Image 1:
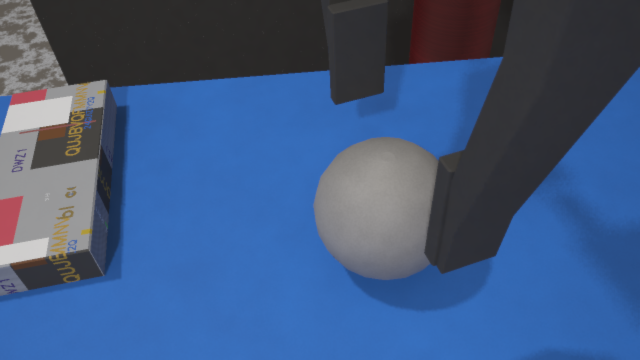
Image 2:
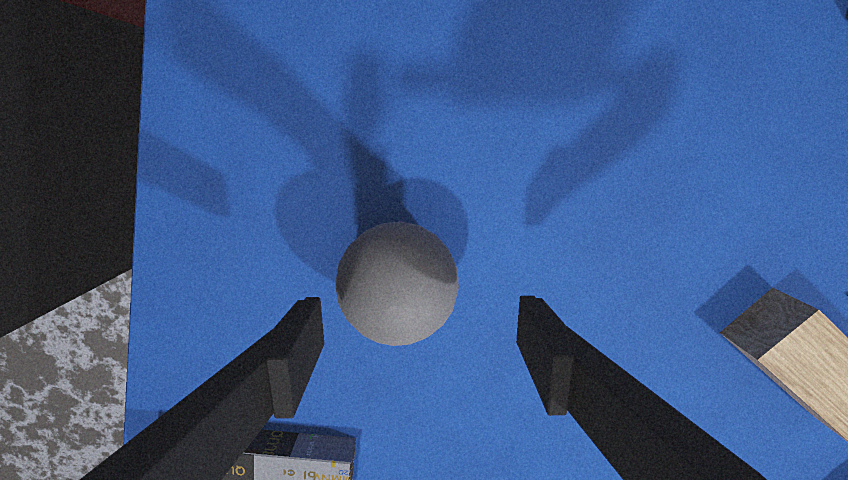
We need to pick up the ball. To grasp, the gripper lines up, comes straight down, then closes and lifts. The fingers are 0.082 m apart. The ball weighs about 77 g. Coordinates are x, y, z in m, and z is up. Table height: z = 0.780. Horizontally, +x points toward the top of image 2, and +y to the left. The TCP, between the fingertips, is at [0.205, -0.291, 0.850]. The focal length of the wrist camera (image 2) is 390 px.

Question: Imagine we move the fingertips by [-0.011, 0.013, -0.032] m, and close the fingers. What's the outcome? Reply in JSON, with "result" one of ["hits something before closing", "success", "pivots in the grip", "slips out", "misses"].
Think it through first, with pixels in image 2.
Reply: Open fingertips: [313, 310] and [475, 308]
Their height above the table: 0.039 m
Way in: clear.
The fingers overlap it by 0.024 m from their tips.
Width at the pads: 0.060 m
Once gripped, the pads press on it about 10° from head-on.
Weight: about 77 g
Center of mass: [397, 282], 0.011 m horizontally from the middle of where it's gripped
The pads can hold that.
Answer: {"result": "success"}

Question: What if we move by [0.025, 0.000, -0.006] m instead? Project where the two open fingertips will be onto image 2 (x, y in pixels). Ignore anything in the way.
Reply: [321, 261] and [518, 260]

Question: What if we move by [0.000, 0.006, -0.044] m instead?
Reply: [331, 279] and [486, 278]

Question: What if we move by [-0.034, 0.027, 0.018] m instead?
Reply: [249, 420] and [454, 418]

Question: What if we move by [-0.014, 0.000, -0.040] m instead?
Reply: [342, 306] and [497, 305]

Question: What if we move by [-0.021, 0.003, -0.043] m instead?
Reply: [339, 316] and [490, 314]

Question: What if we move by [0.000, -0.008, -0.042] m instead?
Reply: [356, 281] and [512, 280]

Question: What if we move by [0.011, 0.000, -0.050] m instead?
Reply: [343, 256] and [496, 255]

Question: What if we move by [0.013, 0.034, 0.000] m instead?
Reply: [237, 294] and [437, 292]
